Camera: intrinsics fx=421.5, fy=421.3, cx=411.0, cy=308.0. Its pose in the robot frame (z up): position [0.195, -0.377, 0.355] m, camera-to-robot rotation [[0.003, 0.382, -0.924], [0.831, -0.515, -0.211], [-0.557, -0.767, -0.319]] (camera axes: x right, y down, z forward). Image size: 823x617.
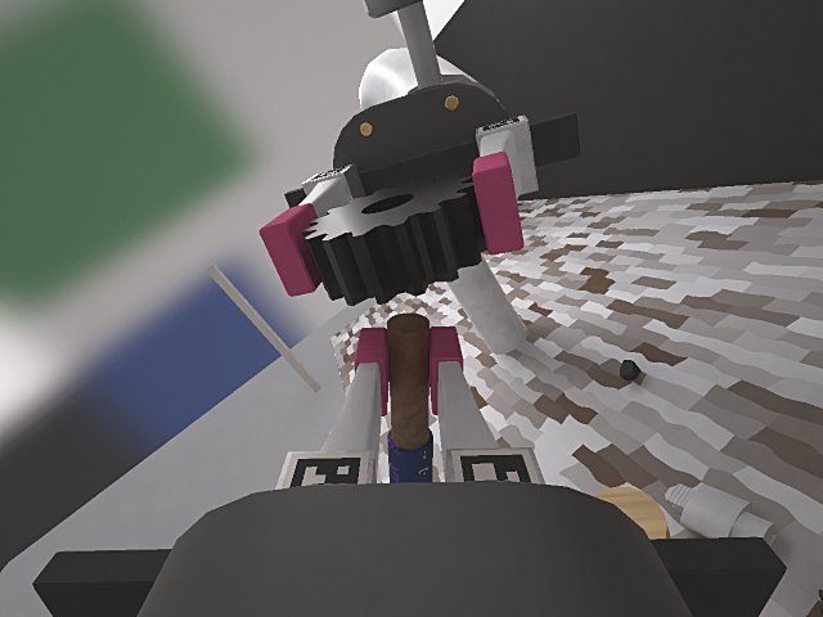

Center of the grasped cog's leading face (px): [405, 262]
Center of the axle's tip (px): [408, 322]
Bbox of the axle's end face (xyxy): [386, 312, 429, 333]
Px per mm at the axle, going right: 3.3
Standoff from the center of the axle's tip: 20.1 mm
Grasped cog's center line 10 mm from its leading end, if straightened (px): [405, 227]

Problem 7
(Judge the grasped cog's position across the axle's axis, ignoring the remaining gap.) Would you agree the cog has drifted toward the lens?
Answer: Yes

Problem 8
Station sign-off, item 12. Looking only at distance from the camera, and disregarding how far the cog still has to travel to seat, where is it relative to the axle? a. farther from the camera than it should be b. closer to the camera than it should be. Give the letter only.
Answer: b

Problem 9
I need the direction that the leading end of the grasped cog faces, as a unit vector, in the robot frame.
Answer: [-0.08, -0.31, -0.95]

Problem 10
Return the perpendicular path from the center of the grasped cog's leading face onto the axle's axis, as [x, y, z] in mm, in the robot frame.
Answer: [-2.1, 0.3, 0.0]

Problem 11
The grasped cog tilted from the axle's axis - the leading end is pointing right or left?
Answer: Right

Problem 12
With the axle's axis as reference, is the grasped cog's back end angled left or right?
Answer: Left
